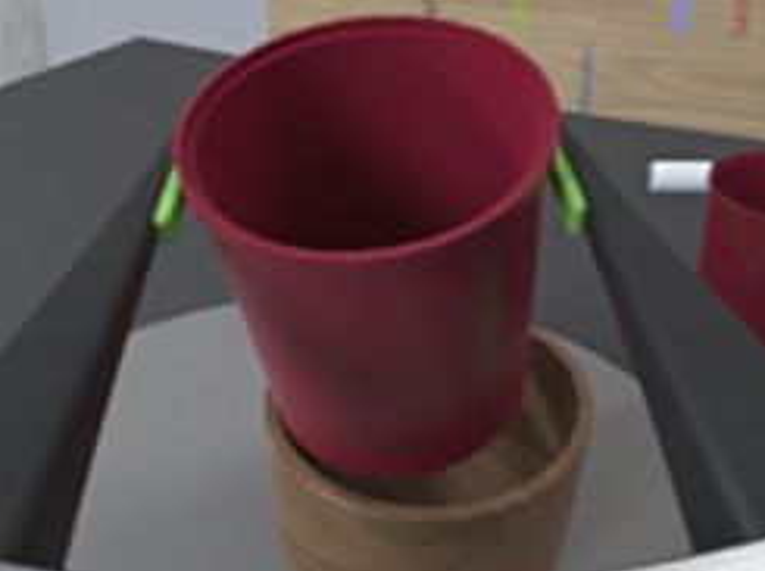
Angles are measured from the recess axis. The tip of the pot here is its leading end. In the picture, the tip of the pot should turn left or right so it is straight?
left

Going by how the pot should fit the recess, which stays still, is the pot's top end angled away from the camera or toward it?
The top end is angled 16 degrees toward the camera.

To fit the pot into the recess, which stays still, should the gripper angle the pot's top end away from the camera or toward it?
Angle the top end 16 degrees away from the camera.

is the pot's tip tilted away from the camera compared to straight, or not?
yes

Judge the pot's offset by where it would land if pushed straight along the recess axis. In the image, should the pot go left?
No

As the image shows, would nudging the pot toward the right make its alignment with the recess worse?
No
